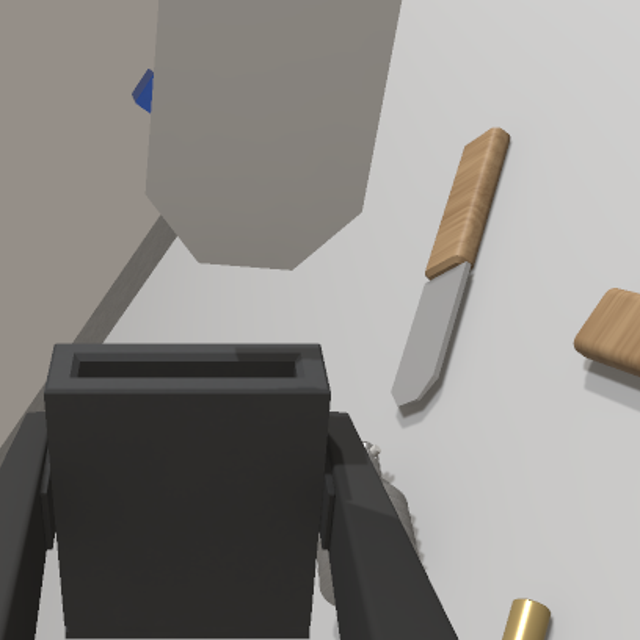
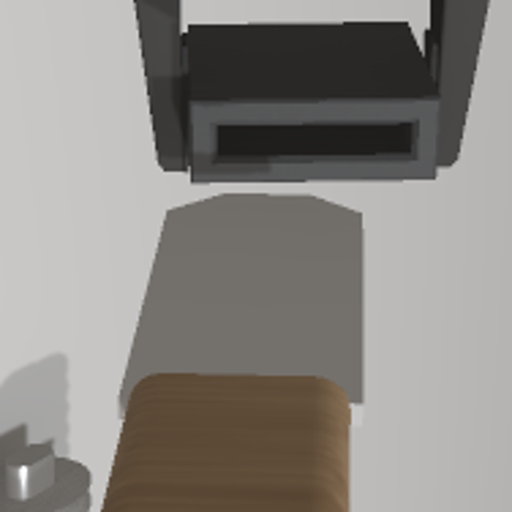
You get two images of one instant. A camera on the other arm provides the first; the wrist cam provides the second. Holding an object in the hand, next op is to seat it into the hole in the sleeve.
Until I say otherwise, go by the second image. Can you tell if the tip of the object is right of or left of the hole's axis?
Left

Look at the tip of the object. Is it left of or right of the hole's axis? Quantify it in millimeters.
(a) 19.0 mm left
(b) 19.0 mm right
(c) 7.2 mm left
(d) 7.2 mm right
c
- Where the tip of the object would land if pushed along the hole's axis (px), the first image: (242, 349)

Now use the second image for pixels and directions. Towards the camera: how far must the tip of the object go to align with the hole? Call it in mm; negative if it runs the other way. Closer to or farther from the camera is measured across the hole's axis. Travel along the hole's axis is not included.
+2.4

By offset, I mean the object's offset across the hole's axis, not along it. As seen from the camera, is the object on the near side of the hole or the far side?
far

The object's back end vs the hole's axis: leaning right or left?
Left

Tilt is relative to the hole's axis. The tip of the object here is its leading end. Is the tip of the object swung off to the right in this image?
Yes.
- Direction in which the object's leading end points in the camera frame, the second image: [0.08, -0.53, 0.84]
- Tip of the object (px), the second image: (267, 198)
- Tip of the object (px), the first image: (245, 264)

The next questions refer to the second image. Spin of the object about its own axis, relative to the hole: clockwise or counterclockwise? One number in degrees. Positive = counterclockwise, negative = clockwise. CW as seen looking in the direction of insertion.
0
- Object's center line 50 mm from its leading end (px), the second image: (246, 366)
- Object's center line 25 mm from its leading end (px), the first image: (273, 43)
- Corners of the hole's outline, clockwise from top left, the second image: (216, 127), (413, 124), (412, 155), (216, 158)
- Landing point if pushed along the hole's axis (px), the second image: (263, 169)
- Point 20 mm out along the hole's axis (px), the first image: (187, 206)
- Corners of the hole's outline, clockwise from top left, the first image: (79, 356), (295, 356), (298, 374), (76, 374)
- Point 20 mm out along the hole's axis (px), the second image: (325, 192)
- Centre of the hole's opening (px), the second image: (314, 141)
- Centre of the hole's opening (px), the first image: (187, 365)

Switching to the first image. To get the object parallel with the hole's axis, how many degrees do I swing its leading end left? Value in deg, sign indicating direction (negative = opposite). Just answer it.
-5

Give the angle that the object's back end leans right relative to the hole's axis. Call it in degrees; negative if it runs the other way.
+5
